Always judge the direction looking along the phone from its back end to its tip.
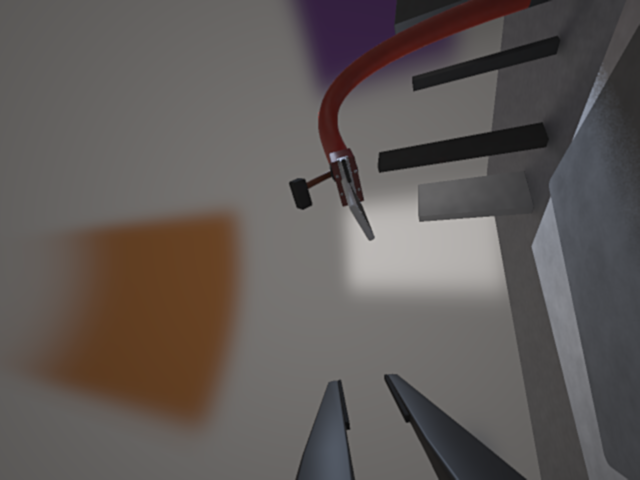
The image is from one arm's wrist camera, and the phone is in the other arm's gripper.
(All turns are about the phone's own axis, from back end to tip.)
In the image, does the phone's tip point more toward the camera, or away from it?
Toward
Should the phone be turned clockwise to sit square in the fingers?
No
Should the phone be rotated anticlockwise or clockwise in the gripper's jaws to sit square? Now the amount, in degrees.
15° anticlockwise
